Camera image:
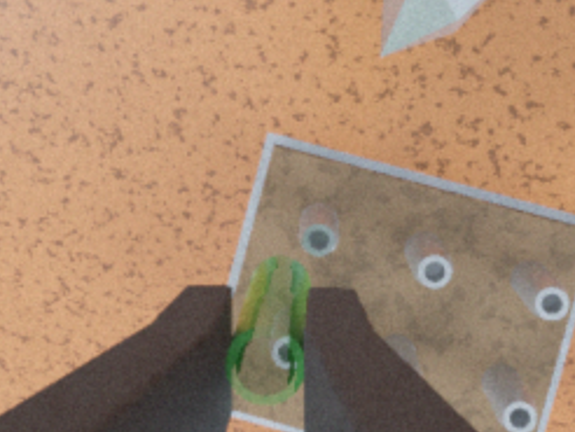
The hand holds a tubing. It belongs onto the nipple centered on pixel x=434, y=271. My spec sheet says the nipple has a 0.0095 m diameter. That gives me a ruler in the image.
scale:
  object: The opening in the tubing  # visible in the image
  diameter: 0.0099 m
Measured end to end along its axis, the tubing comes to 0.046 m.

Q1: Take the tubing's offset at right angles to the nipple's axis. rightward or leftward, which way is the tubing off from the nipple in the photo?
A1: leftward

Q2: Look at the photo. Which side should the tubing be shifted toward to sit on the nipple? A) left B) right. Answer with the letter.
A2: B
